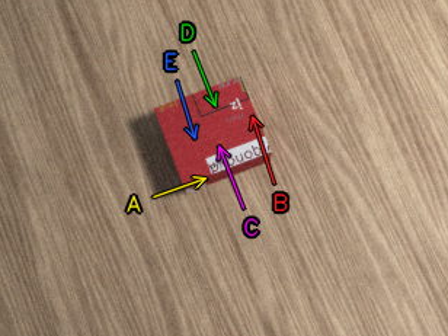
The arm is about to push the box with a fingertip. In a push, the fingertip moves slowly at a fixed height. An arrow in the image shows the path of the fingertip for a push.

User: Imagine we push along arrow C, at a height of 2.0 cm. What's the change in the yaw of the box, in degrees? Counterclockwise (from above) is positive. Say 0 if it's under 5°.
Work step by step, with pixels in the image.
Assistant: The push goes from [243, 208] to [219, 147].
In the image, it goes mostly up.
The center of mass is at [213, 135].
The push's line passes through the center of mass.
Pushing up, through the center of mass, slides it with almost no turn.
Answer: 0
